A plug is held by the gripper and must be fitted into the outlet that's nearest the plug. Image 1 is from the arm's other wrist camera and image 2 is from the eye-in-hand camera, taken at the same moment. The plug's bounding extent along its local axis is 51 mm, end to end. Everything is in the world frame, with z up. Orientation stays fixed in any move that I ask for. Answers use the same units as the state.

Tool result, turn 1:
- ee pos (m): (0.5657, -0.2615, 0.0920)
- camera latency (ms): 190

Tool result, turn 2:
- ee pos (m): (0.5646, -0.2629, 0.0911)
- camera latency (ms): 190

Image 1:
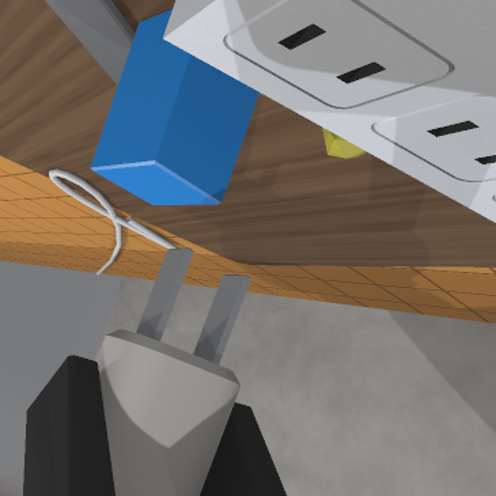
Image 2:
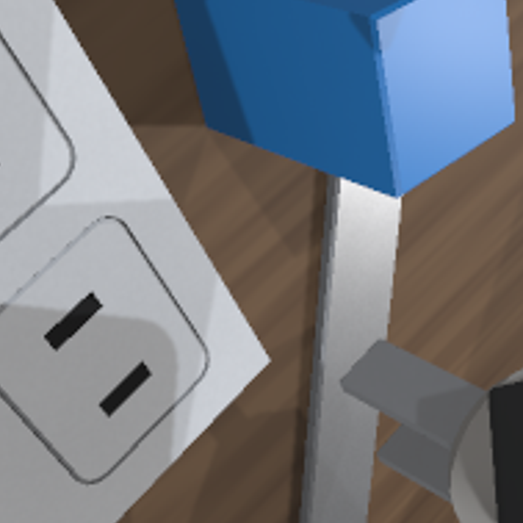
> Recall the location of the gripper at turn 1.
(0.5657, -0.2615, 0.0920)
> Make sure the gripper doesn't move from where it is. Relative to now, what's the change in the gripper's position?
(0.0000, 0.0000, 0.0000)
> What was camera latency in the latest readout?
190 ms
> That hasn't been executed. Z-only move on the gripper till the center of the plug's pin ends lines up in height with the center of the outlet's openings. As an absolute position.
(0.5646, -0.2629, 0.0563)
